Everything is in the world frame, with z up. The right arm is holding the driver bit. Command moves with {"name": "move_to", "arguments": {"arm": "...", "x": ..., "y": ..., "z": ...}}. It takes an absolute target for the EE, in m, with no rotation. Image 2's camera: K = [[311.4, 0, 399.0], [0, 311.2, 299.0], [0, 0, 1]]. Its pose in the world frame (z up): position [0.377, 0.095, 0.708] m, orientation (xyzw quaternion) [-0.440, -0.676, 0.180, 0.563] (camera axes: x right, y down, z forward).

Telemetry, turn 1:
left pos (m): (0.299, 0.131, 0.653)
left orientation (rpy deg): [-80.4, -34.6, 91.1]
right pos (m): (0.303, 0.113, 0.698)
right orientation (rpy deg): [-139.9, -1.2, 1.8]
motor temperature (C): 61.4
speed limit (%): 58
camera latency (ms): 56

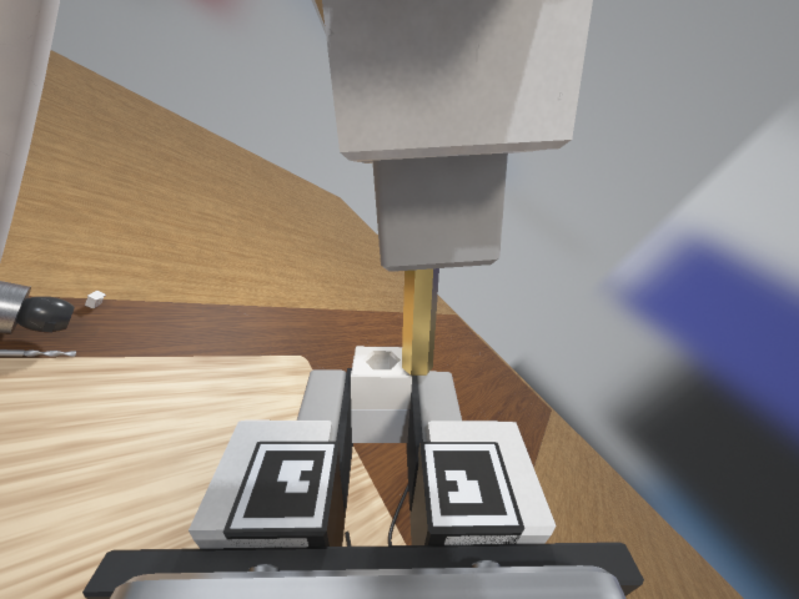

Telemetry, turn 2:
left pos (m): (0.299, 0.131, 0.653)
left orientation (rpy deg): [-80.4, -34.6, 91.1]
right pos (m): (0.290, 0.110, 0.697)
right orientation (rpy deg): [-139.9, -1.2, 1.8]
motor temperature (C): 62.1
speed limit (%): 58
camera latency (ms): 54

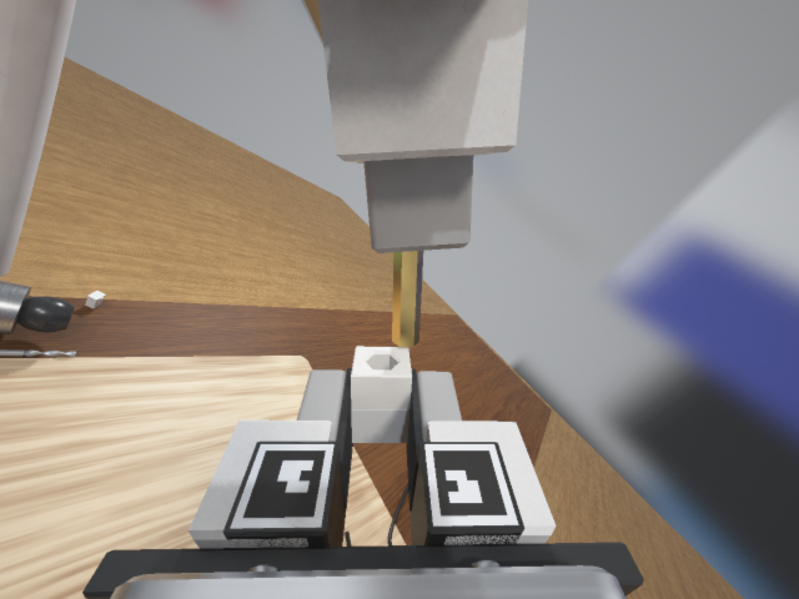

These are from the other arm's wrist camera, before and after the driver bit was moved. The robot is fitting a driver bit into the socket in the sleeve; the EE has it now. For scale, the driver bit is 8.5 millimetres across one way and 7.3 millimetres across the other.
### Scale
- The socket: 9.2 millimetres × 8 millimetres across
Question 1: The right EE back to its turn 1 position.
{"name": "move_to", "arguments": {"arm": "right", "x": 0.303, "y": 0.113, "z": 0.698}}
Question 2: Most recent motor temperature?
62.1 C
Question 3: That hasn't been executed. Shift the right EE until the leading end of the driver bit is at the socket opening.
{"name": "move_to", "arguments": {"arm": "right", "x": 0.299, "y": 0.104, "z": 0.693}}
